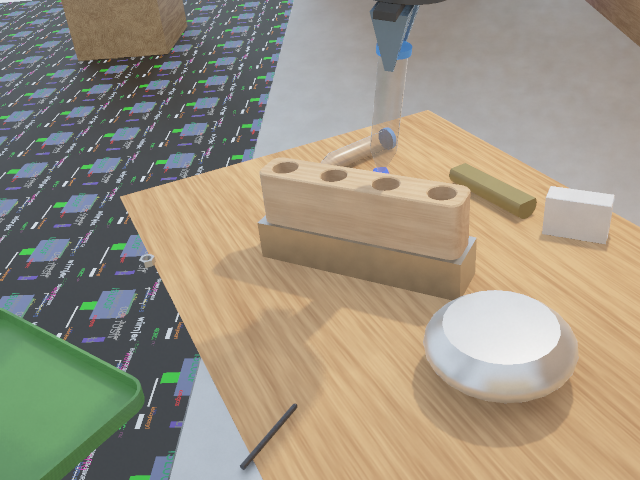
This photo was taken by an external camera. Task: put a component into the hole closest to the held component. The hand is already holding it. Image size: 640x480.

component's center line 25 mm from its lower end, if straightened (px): (379, 142)
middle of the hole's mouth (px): (385, 183)
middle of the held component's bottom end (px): (381, 170)
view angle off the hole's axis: 62°
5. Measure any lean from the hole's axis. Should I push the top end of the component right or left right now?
Left
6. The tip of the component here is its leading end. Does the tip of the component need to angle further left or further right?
Further right
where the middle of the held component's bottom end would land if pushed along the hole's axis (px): (381, 183)
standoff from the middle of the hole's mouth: 11.9 mm
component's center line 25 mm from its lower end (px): (383, 143)
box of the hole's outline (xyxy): [371, 176, 399, 190]
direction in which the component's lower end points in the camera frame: [-0.04, 0.80, 0.60]
